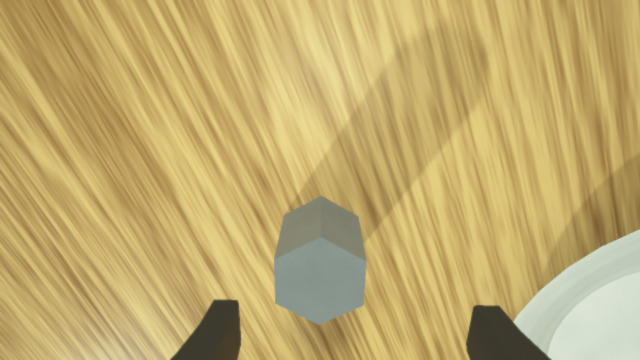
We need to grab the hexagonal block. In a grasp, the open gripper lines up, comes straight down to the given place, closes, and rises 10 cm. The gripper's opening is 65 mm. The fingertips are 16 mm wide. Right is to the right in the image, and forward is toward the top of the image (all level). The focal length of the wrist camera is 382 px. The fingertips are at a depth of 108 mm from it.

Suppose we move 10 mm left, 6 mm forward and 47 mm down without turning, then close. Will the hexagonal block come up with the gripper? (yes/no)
yes

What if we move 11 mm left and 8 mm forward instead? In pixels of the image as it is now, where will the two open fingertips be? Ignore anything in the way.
(197, 296) and (432, 301)

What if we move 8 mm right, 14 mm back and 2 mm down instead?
(272, 351) and (488, 356)
